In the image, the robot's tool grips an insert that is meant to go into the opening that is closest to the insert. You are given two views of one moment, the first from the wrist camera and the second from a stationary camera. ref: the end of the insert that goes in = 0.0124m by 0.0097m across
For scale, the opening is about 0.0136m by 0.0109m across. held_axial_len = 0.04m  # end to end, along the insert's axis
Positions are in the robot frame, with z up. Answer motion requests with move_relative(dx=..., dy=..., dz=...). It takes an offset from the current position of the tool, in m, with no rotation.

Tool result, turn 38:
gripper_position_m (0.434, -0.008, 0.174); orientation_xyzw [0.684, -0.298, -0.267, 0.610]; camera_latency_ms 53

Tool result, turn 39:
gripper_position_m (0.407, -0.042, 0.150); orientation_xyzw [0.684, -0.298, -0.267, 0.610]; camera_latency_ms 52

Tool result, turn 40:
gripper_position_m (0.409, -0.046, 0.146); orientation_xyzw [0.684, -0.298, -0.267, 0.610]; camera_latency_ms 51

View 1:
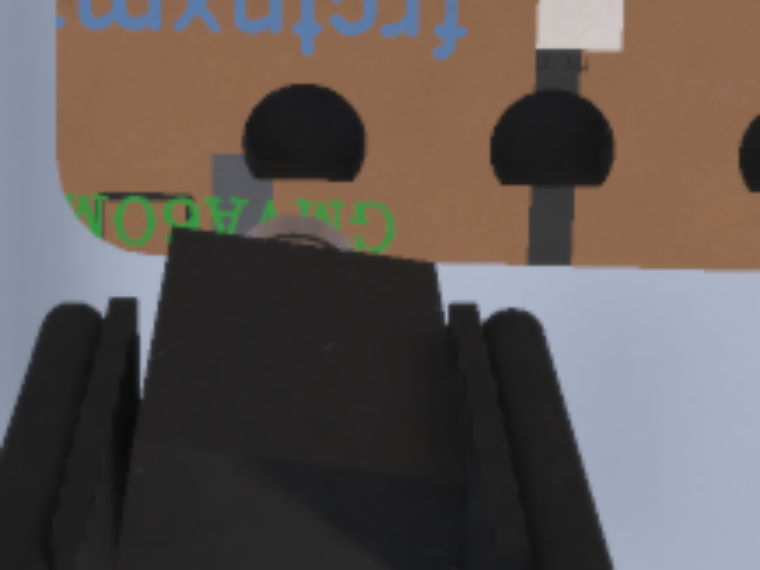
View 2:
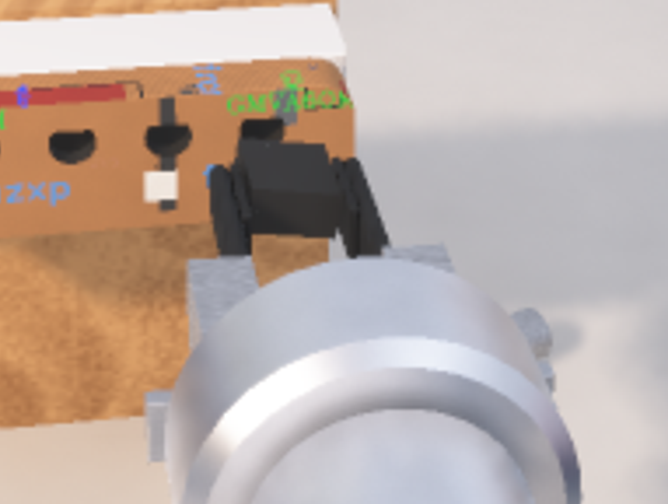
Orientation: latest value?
[0.684, -0.298, -0.267, 0.610]

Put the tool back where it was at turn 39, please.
move_relative(dx=-0.002, dy=0.004, dz=0.004)
